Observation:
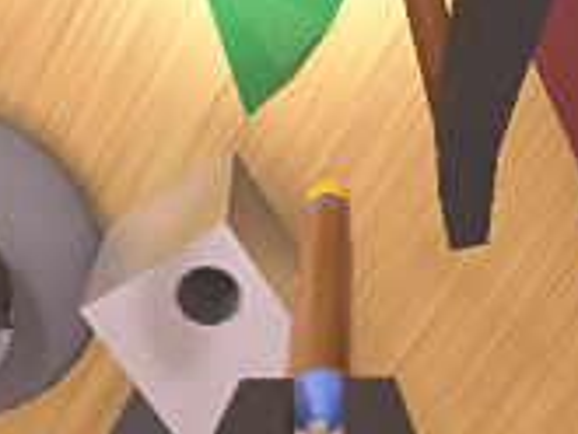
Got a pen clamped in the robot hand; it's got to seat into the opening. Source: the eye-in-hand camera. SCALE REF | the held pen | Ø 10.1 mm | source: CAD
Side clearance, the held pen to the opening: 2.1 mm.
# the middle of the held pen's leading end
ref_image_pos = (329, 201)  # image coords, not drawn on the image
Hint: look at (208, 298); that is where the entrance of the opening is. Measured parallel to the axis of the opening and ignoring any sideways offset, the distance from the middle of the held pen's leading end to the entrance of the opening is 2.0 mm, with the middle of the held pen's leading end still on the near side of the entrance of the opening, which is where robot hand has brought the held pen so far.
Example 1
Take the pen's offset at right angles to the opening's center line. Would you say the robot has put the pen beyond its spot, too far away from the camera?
No
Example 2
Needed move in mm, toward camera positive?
-25.2 mm
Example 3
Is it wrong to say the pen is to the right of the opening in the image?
No
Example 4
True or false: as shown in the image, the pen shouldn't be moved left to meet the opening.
False
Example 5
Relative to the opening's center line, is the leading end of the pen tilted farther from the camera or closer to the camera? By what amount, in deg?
7 degrees farther
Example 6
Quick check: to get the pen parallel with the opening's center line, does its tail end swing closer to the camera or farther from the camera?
farther
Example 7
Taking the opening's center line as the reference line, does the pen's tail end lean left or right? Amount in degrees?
2 degrees left
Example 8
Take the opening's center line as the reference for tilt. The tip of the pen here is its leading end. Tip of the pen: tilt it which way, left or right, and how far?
2° to the left
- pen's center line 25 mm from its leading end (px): (327, 226)
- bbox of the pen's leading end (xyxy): [311, 183, 347, 219]
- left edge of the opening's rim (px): (177, 296)
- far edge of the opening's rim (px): (207, 326)
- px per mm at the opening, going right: 4.4
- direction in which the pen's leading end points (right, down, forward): [0.00, -0.33, 0.95]
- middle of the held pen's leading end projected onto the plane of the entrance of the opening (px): (329, 198)
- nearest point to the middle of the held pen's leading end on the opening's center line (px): (208, 301)
